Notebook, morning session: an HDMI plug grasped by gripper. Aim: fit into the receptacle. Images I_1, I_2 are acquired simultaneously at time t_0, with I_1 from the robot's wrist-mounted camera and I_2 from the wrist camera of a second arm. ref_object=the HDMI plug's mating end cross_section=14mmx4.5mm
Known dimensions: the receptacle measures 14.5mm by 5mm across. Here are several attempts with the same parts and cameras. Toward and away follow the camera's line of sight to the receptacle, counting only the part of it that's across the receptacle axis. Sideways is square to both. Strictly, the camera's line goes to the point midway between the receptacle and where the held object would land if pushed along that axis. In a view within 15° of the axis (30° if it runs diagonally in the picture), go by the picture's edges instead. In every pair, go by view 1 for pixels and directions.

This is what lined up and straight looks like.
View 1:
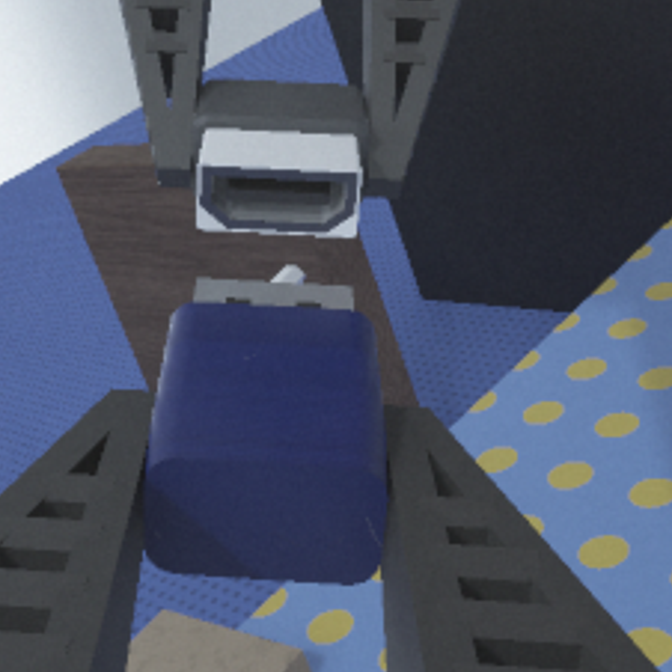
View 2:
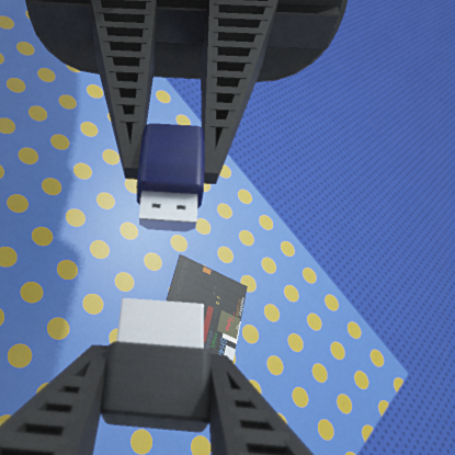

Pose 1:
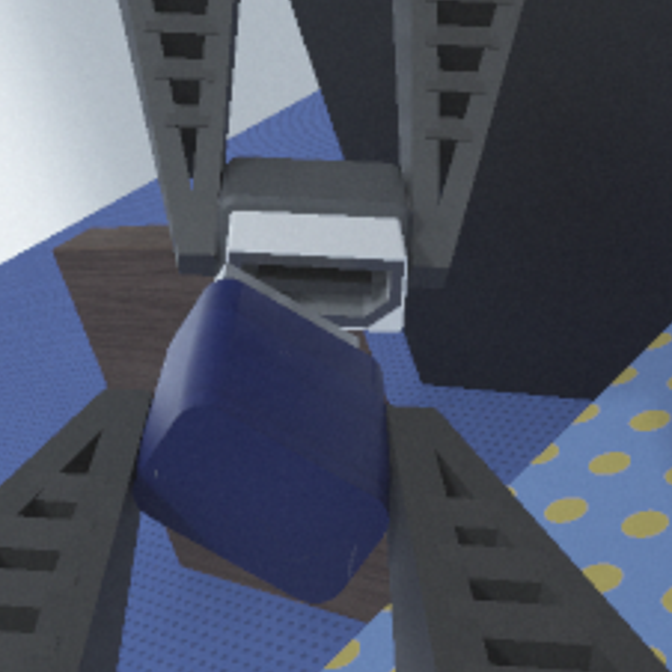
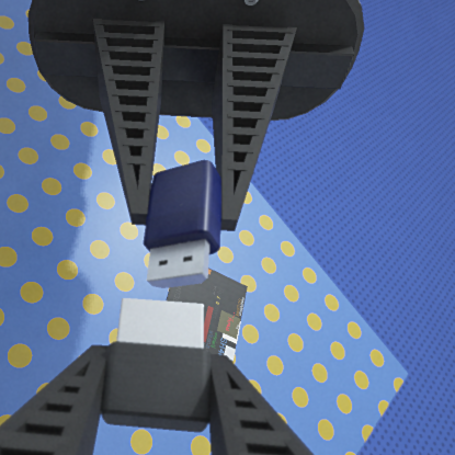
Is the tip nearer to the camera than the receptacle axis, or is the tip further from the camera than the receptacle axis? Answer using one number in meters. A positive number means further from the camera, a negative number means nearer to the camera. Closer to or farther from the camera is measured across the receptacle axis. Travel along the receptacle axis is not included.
-0.0004
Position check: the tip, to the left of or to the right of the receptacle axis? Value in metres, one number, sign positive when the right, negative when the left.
-0.0032
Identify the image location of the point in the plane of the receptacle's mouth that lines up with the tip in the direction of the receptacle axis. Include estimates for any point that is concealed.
[281, 286]

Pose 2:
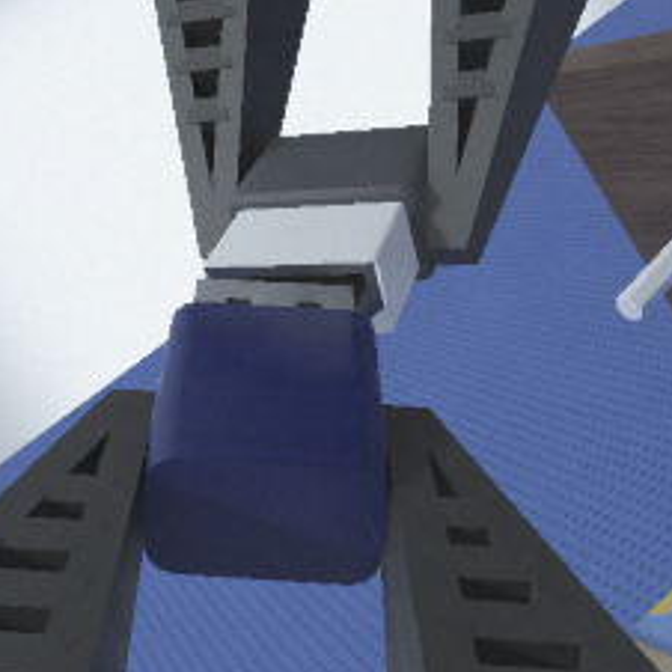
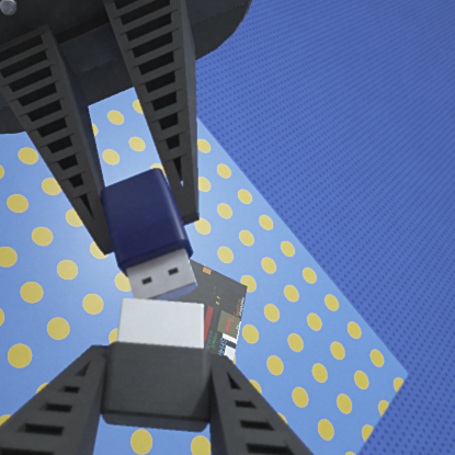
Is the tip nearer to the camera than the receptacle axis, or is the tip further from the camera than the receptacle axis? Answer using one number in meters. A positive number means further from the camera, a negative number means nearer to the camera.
-0.0003
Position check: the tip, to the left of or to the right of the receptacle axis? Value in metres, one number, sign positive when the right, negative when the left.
-0.0016
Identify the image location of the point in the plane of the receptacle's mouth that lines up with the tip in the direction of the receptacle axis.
[281, 287]

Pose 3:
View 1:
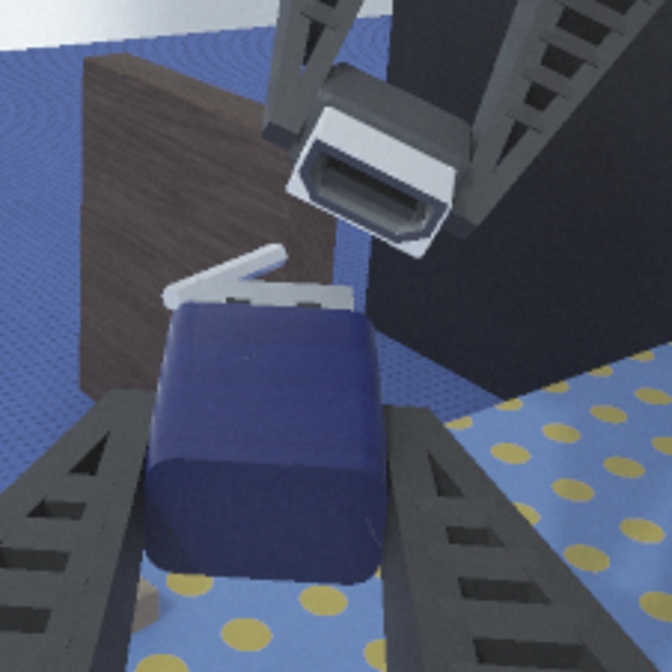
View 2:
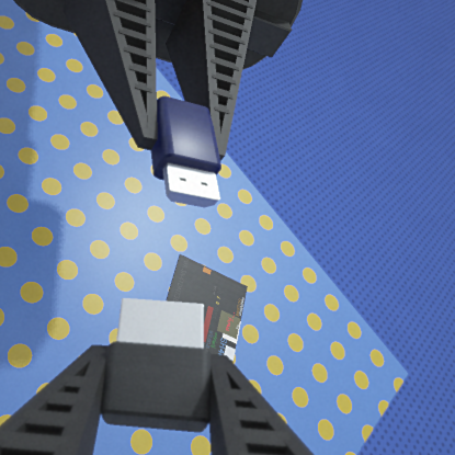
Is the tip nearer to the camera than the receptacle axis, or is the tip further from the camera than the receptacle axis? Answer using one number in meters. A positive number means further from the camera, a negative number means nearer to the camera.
-0.0008
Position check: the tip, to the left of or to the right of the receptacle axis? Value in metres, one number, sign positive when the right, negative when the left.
-0.0057
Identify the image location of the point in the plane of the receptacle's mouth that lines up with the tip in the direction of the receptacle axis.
[322, 175]

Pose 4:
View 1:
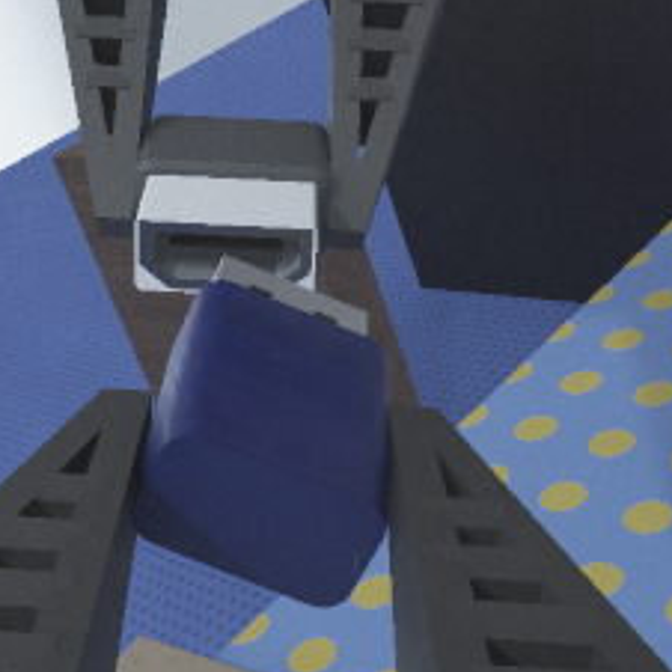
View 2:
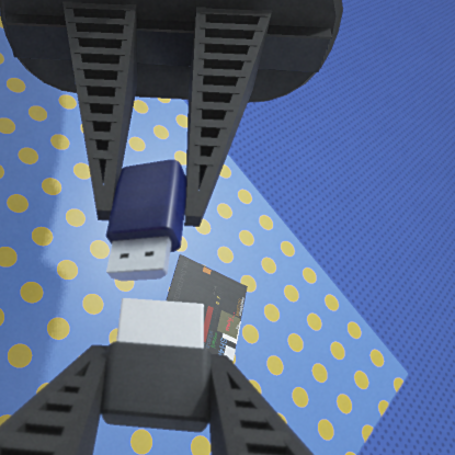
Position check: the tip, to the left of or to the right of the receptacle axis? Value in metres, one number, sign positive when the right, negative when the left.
0.0060
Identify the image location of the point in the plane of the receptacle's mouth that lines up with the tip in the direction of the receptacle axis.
[287, 261]
